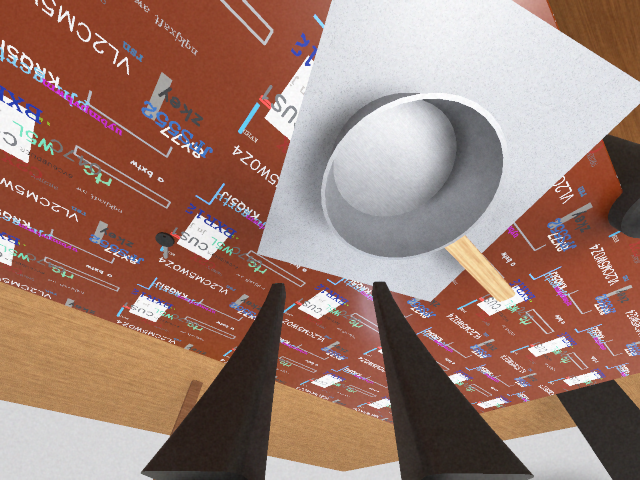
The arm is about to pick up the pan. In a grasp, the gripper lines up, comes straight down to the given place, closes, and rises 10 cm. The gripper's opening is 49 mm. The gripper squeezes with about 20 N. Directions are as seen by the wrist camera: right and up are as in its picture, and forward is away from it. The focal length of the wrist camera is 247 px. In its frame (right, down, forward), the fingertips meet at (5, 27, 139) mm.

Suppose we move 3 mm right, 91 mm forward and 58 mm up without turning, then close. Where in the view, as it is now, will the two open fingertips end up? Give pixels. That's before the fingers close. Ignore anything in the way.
(302, 207) and (355, 205)

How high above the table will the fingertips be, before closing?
63 mm

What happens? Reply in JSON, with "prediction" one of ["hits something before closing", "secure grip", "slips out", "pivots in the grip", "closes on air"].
{"prediction": "pivots in the grip"}

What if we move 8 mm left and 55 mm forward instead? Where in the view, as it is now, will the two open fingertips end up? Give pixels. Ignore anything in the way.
(284, 275) and (347, 274)

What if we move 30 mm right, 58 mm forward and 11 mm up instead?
(332, 260) and (394, 259)

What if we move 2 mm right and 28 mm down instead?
(288, 338) and (375, 338)

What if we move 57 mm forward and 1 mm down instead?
(295, 275) and (357, 274)

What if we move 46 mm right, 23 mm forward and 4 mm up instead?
(359, 275) and (434, 273)

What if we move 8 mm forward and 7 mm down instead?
(287, 297) and (369, 295)

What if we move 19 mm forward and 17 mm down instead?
(289, 309) and (366, 308)

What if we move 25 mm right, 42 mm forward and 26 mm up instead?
(327, 241) and (395, 240)
